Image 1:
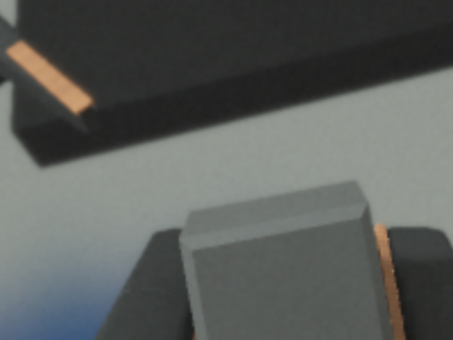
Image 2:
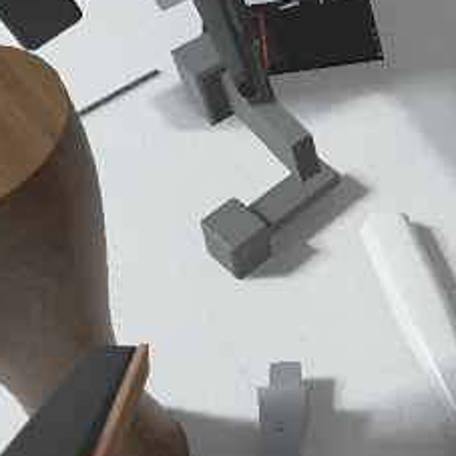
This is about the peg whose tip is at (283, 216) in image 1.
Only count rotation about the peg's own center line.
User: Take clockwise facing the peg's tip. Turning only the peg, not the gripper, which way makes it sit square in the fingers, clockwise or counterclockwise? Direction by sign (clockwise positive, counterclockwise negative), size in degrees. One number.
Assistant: -10
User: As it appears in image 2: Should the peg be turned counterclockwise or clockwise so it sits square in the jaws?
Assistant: counterclockwise
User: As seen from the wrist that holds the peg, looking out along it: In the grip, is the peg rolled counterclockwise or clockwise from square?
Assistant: counterclockwise
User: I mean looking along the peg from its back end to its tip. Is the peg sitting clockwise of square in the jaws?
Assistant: no
